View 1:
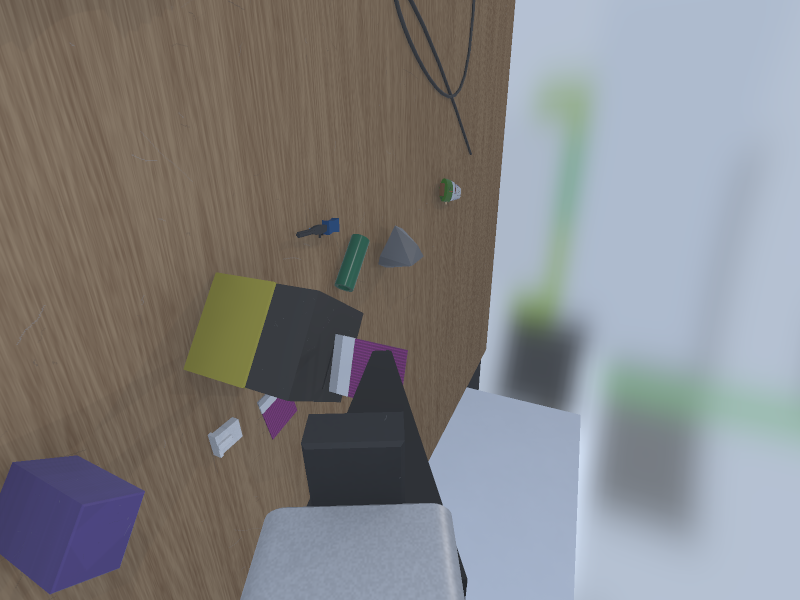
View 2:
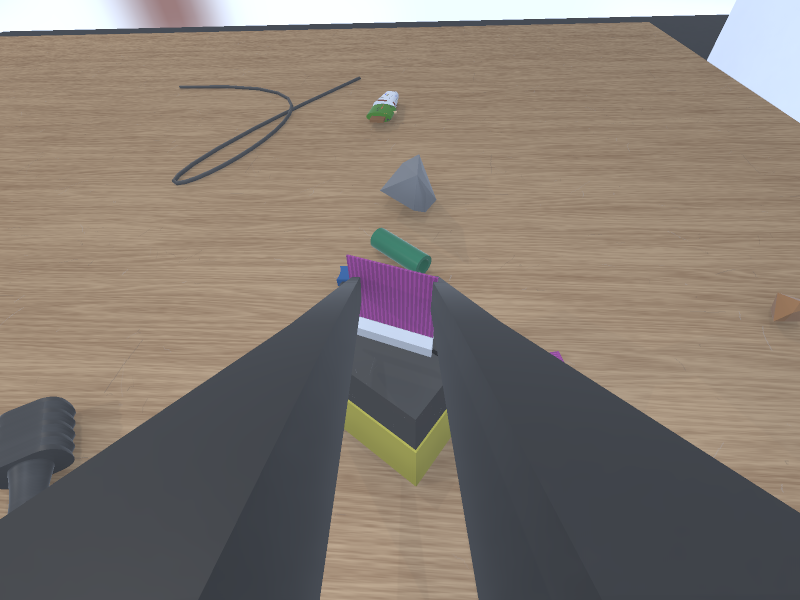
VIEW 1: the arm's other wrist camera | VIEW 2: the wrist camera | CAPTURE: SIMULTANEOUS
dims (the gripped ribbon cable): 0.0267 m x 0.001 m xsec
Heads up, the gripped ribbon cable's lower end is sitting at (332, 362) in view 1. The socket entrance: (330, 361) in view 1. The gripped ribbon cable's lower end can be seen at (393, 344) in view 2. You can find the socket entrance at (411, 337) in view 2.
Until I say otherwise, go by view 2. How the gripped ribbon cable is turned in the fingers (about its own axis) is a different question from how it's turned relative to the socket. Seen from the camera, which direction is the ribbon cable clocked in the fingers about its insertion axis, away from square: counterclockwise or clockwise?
clockwise
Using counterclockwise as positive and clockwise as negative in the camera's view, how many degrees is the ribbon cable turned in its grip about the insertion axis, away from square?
-22°
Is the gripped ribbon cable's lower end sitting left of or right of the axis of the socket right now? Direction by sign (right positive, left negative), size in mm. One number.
-7
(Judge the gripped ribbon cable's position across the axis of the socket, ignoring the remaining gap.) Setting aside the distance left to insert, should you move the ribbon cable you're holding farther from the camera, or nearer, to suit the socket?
Farther
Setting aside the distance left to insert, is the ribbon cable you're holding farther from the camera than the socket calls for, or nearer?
Nearer
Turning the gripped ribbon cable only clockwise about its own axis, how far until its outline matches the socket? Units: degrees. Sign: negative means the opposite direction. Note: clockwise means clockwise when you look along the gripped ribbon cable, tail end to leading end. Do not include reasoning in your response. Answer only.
+17
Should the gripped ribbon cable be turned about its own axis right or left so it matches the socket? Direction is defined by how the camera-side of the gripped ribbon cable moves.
Left
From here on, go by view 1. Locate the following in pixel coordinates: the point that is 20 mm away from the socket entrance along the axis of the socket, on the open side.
(366, 370)
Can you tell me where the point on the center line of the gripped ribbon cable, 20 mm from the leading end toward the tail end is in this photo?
(371, 372)
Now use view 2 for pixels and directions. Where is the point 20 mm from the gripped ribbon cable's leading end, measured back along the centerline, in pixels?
(392, 304)
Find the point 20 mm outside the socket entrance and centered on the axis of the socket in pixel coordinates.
(411, 301)
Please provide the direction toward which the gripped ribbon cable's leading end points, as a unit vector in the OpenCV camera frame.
[0.01, 0.69, 0.72]
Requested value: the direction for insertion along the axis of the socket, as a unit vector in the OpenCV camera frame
[0.03, 0.67, 0.74]
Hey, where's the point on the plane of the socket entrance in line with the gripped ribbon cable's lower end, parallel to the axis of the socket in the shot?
(394, 357)
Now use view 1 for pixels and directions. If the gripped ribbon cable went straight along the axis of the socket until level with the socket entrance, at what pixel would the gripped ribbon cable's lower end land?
(318, 359)
